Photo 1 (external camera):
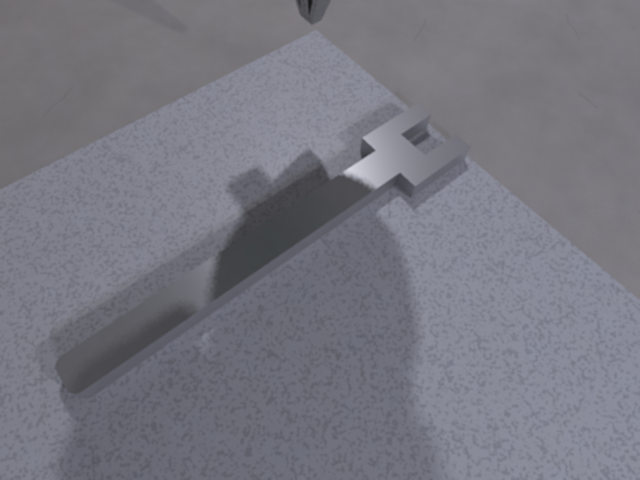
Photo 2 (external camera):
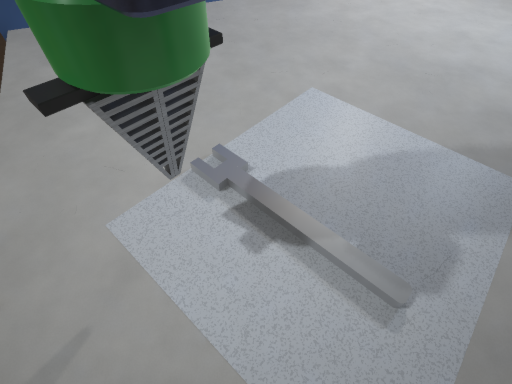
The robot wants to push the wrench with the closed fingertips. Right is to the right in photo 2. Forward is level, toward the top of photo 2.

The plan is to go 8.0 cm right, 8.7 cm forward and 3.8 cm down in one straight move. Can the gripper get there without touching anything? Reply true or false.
true
